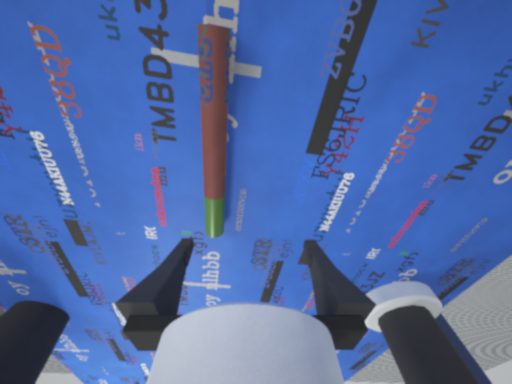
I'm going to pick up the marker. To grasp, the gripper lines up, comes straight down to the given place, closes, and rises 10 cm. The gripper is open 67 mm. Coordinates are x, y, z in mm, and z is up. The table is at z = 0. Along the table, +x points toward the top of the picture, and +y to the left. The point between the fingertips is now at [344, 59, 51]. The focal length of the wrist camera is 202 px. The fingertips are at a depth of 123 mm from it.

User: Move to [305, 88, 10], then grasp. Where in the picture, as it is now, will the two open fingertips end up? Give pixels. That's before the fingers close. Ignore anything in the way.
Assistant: [179, 237] and [255, 238]

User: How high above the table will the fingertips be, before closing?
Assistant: 10 mm

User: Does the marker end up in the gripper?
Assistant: No

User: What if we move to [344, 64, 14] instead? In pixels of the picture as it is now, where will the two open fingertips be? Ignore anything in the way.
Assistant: [199, 204] and [287, 205]

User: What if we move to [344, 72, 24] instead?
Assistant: [185, 213] and [278, 214]
